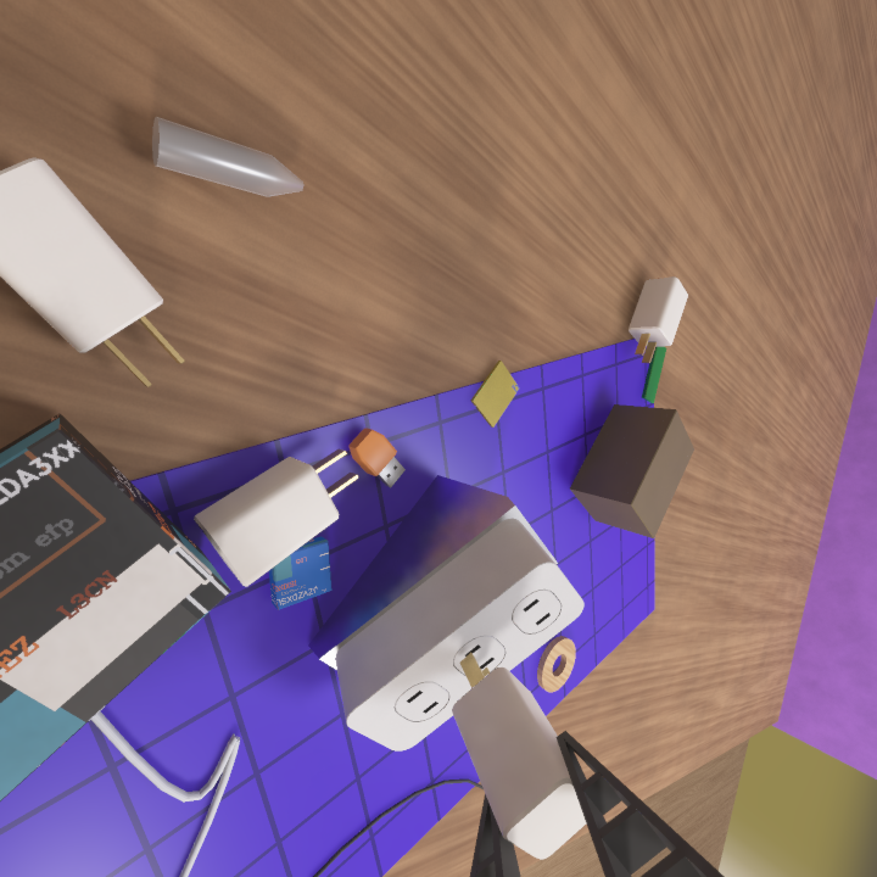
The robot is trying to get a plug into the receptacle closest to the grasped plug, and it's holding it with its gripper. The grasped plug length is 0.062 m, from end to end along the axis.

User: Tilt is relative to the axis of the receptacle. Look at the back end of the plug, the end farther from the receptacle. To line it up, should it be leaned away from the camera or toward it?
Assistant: Away
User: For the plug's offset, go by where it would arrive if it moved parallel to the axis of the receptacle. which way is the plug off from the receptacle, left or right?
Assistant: left
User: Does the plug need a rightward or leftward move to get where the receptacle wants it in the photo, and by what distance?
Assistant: Rightward, 3.7 mm
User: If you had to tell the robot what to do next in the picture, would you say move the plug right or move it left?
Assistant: I'd say move it right.
